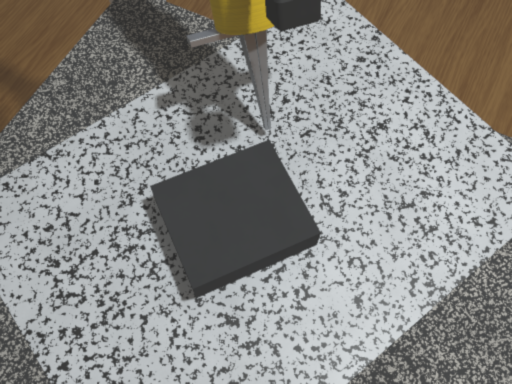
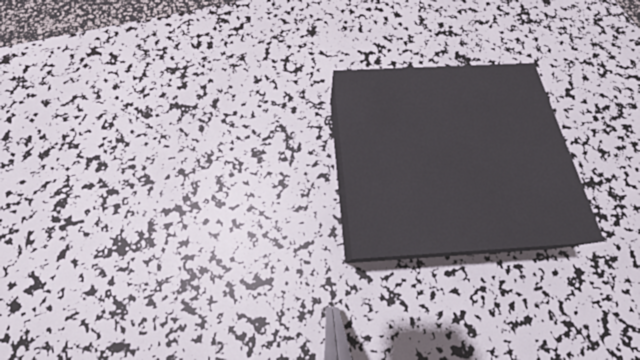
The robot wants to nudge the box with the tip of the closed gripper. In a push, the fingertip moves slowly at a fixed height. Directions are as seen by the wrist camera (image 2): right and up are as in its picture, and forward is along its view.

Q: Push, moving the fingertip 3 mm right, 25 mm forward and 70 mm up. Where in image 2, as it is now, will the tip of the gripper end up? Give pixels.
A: (335, 169)

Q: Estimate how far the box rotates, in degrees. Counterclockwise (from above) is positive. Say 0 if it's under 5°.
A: 0
